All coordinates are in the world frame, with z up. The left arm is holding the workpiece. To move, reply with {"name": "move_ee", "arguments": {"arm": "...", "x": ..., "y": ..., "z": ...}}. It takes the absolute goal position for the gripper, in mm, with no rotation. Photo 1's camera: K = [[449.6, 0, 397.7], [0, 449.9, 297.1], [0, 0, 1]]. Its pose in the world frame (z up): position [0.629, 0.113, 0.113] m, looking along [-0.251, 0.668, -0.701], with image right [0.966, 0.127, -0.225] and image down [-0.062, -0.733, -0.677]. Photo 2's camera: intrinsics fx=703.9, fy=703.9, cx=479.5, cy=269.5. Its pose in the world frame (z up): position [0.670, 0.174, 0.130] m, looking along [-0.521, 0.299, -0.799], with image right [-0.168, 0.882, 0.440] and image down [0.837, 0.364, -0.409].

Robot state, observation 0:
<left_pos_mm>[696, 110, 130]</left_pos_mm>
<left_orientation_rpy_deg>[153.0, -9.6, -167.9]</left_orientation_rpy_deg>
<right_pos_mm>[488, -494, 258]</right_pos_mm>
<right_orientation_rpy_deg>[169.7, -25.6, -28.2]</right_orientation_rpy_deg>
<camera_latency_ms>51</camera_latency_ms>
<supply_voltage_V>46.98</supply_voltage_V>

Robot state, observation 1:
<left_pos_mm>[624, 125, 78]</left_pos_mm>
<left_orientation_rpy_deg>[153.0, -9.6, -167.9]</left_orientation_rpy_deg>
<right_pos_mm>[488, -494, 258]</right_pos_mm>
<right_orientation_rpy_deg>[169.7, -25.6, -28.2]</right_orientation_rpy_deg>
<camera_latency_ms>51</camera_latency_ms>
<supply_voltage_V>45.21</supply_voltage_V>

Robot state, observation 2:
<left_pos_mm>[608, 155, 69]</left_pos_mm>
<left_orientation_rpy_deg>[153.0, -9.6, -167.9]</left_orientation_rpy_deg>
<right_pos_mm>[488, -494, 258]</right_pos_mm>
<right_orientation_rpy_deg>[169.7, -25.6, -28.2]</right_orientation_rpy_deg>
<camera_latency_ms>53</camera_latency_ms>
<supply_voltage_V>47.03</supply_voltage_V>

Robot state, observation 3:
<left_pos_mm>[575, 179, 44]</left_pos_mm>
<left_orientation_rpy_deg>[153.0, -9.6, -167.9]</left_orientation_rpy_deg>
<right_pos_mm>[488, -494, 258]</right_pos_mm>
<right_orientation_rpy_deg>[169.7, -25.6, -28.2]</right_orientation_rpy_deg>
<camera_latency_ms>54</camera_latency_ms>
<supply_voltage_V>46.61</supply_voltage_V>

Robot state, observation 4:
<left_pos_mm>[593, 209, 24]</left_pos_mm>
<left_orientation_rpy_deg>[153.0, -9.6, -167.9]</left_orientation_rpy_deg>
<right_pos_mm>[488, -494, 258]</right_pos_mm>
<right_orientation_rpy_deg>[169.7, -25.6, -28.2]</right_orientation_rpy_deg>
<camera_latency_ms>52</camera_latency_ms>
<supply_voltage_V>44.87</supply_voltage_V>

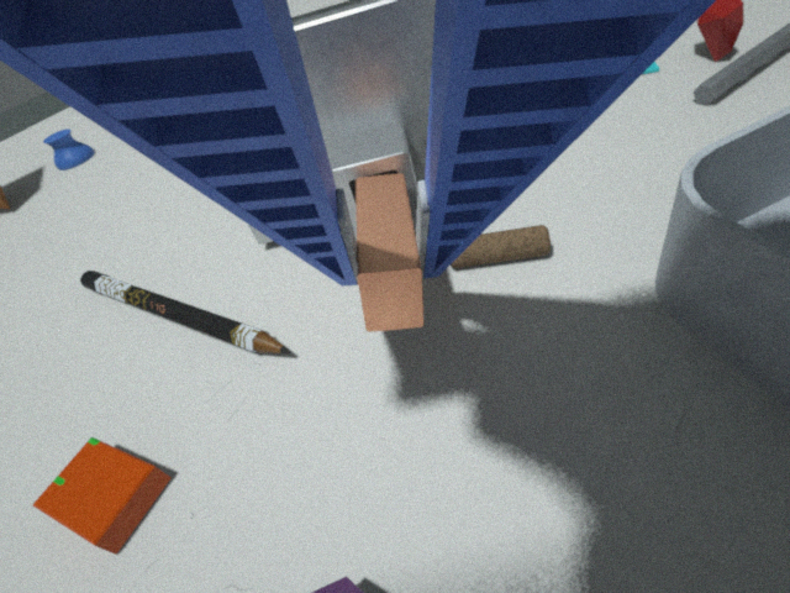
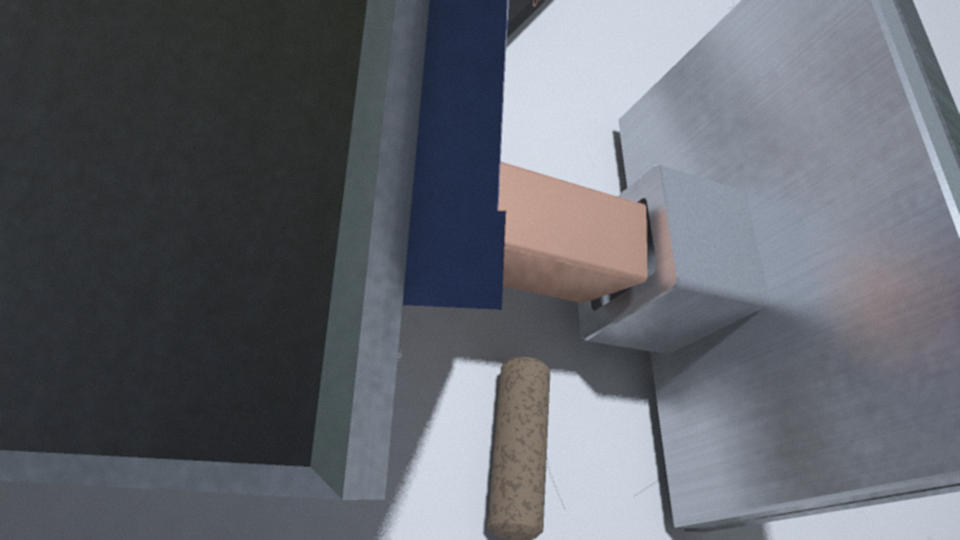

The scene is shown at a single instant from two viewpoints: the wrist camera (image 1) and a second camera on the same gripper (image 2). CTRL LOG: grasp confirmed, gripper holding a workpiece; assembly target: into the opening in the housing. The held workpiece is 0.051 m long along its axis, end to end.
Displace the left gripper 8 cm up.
{"name": "move_ee", "arguments": {"arm": "left", "x": 593, "y": 209, "z": 104}}

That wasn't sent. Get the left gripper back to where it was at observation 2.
{"name": "move_ee", "arguments": {"arm": "left", "x": 608, "y": 155, "z": 69}}
